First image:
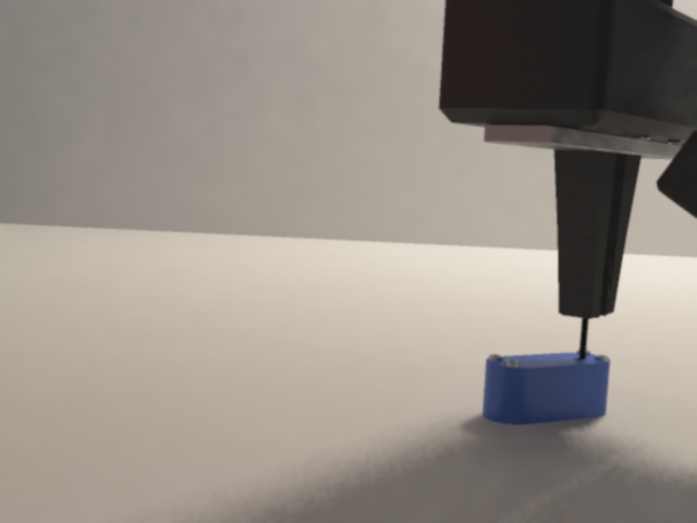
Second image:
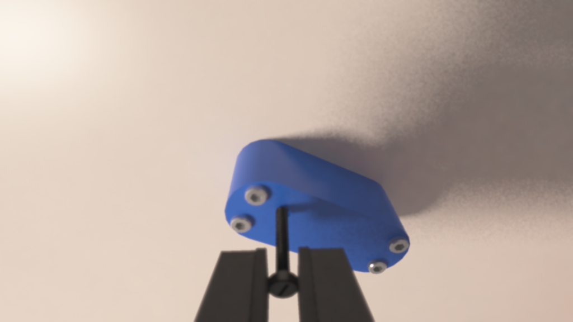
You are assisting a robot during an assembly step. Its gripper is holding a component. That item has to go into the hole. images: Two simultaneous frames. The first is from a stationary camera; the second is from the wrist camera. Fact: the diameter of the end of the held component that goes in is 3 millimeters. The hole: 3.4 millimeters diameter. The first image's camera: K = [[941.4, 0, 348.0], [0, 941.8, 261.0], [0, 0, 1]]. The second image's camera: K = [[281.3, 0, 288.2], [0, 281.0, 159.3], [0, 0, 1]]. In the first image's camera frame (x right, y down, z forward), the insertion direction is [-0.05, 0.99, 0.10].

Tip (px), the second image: (281, 210)
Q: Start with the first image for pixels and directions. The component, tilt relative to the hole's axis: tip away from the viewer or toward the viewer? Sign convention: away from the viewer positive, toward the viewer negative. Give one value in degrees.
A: 0
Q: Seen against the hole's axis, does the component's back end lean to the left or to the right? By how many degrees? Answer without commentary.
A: 0°
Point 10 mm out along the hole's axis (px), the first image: (580, 333)
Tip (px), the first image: (582, 358)
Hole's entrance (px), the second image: (284, 213)
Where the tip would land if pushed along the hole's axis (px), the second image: (281, 209)
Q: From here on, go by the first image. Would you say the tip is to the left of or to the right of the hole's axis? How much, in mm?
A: Right, 1.4 mm
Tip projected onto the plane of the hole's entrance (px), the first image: (582, 359)
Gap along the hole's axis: 0.3 mm
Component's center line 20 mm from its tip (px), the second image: (283, 284)
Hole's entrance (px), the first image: (578, 359)
